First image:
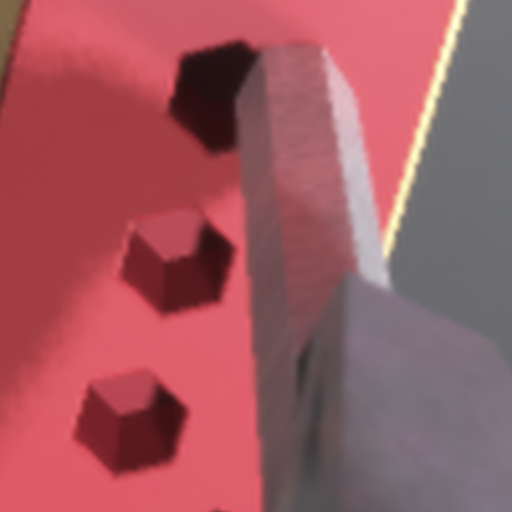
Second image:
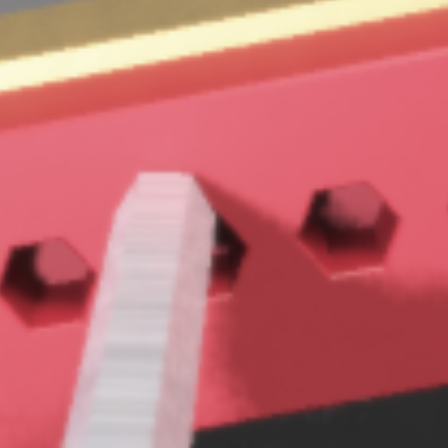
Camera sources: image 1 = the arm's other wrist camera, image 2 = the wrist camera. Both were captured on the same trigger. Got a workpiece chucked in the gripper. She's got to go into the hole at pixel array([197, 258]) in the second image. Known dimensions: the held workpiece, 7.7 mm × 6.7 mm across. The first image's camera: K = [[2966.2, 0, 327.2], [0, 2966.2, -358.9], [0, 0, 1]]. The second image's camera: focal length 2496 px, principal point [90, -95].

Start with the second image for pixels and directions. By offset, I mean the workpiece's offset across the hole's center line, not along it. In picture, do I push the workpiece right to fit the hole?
Yes
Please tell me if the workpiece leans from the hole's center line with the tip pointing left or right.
Right
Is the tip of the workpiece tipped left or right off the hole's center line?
Right
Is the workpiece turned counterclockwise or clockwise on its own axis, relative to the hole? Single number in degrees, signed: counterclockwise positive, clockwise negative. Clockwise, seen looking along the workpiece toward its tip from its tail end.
-12
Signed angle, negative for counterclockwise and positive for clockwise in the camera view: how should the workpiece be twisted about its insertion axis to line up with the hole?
-12°
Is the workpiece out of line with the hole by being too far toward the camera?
Yes
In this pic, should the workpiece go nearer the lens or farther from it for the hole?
Farther
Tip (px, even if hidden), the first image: [294, 93]
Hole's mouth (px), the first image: [225, 97]
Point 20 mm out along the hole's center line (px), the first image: [220, 216]
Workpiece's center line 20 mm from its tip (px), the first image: [307, 198]
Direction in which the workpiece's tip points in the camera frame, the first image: [-0.05, -0.16, 0.99]
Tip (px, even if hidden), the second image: [165, 212]
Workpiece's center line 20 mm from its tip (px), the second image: [149, 309]
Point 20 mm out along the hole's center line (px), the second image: [198, 361]
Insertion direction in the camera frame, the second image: [0.04, -0.22, 0.97]
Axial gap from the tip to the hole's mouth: 0.3 mm
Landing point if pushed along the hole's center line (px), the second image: [165, 210]
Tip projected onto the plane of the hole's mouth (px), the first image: [294, 91]
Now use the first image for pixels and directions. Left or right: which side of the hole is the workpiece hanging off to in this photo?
right
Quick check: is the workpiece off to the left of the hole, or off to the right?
It's off to the right.
